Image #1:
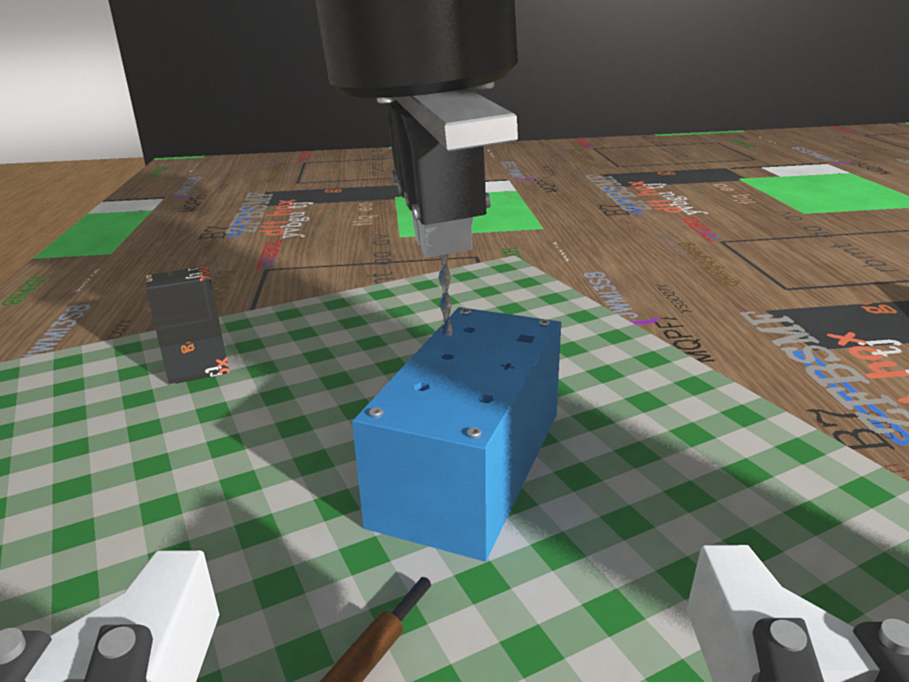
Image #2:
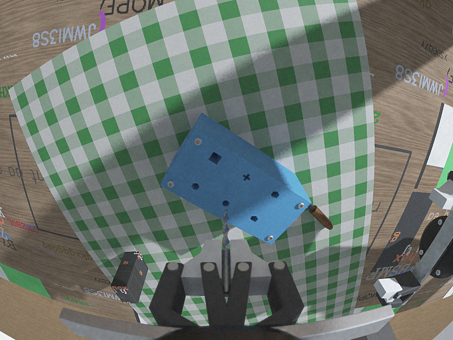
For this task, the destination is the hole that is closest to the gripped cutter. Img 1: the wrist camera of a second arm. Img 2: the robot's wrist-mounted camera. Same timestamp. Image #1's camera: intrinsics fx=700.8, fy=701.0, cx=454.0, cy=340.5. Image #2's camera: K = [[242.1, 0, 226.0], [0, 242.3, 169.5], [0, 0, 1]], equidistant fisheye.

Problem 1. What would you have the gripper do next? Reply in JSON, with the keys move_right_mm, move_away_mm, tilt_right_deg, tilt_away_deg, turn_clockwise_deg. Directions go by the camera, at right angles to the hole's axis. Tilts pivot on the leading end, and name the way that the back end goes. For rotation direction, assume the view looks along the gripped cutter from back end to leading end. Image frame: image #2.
{"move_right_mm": 0.0, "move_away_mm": -0.1, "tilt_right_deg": 0, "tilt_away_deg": 0, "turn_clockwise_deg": 0}
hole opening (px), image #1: (447, 356)
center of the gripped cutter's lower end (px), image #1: (446, 334)
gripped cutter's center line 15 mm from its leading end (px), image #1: (445, 295)
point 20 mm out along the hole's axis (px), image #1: (445, 305)
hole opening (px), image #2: (225, 203)
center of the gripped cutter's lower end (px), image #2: (225, 211)
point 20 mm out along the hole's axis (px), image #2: (225, 222)
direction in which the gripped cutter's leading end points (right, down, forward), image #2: [-0.01, -0.43, 0.90]
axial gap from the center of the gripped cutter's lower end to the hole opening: 8.8 mm
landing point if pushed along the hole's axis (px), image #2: (225, 203)
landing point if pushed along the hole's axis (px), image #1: (447, 356)
